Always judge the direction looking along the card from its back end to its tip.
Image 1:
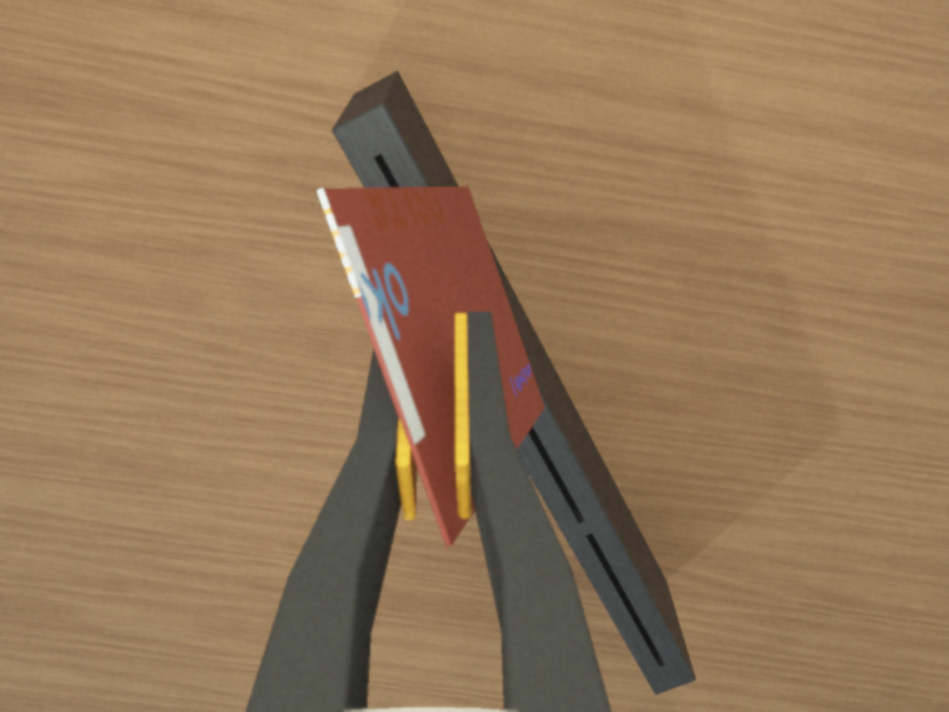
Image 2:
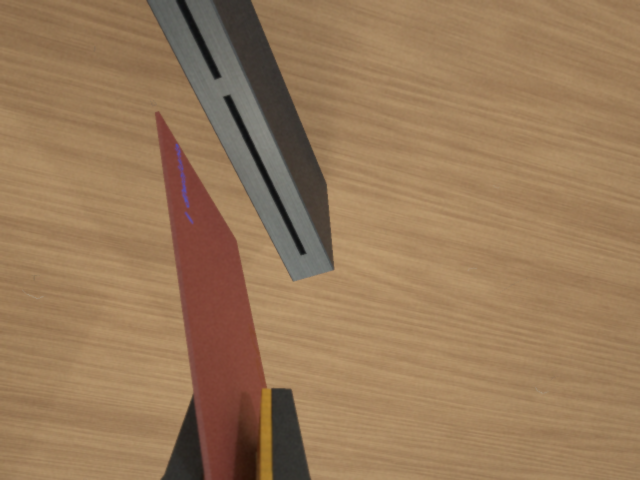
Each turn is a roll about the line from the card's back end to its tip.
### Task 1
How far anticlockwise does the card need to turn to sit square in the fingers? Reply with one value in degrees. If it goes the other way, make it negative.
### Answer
-18.5
